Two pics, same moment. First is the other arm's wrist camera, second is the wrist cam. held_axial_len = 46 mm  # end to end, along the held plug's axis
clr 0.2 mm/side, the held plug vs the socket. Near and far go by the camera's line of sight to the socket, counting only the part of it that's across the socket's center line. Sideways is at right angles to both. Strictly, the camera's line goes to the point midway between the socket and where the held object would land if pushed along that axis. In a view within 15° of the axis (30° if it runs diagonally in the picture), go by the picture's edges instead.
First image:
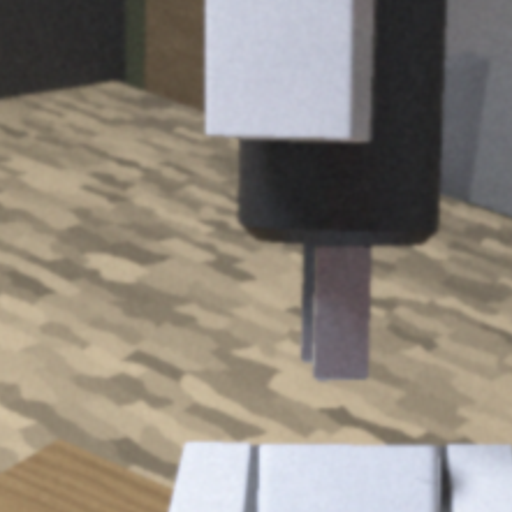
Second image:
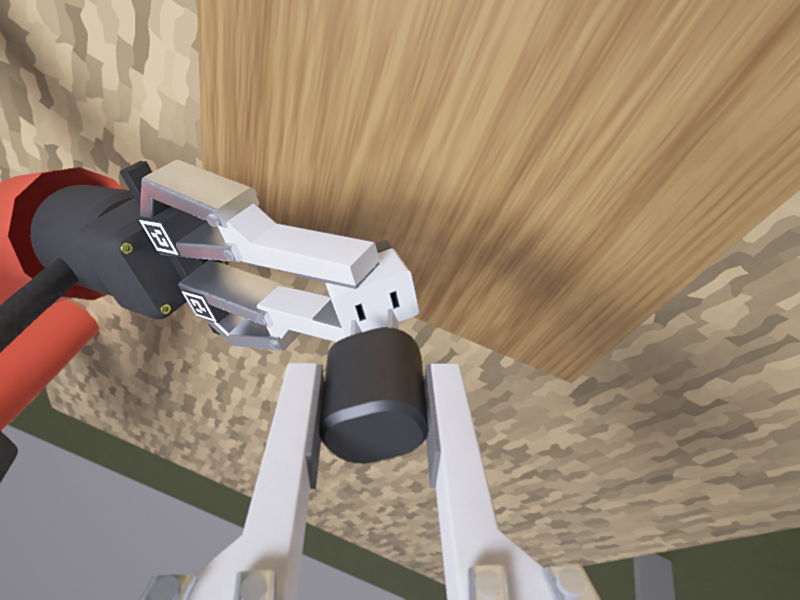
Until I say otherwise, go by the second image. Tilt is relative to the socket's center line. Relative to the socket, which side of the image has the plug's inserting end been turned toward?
Right

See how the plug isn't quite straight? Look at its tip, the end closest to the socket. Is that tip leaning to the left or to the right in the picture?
Right

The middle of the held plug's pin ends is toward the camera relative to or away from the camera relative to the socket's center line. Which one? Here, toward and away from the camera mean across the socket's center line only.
toward

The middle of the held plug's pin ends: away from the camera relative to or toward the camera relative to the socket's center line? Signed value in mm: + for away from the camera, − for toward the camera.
-3

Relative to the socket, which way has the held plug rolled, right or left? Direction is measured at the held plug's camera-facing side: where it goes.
left

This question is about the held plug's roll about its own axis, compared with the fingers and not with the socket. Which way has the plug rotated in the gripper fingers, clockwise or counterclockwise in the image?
Counterclockwise

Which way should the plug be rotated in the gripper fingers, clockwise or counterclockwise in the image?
Clockwise
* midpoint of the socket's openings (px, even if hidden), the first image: [350, 452]
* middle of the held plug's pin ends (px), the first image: [332, 370]
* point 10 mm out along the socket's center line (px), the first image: [350, 371]
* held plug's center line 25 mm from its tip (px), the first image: [337, 162]
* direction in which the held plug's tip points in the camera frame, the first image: [-0.03, 0.99, 0.11]
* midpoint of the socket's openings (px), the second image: [377, 306]
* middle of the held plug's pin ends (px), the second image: [374, 320]
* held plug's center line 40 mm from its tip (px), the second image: [374, 420]
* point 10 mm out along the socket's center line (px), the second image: [386, 322]
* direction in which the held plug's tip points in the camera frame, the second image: [-0.04, -0.62, 0.78]
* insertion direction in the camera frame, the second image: [-0.32, -0.53, 0.78]
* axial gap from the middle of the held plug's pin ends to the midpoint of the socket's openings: 10 mm
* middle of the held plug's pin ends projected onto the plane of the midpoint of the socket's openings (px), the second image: [367, 304]
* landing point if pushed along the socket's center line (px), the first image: [331, 450]

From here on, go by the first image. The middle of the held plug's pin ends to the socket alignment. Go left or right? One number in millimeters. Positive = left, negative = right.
-2

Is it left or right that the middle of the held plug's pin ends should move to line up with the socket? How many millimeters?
right, 2 mm
